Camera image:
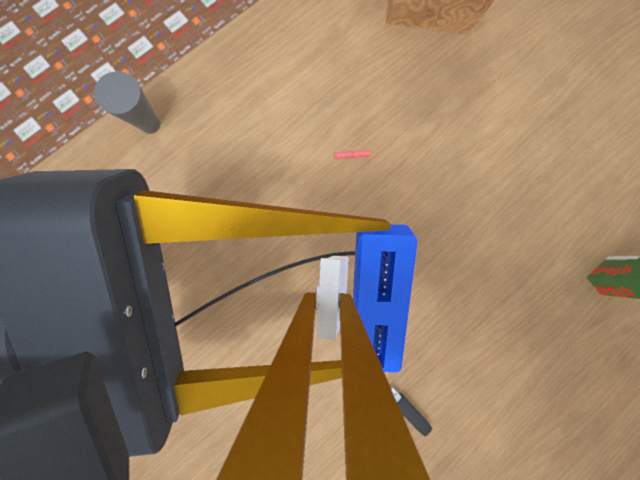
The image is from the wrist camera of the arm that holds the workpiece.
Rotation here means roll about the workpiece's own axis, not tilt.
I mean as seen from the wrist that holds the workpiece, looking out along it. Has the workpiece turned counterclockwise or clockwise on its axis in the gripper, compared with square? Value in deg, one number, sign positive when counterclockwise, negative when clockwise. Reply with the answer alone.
-2
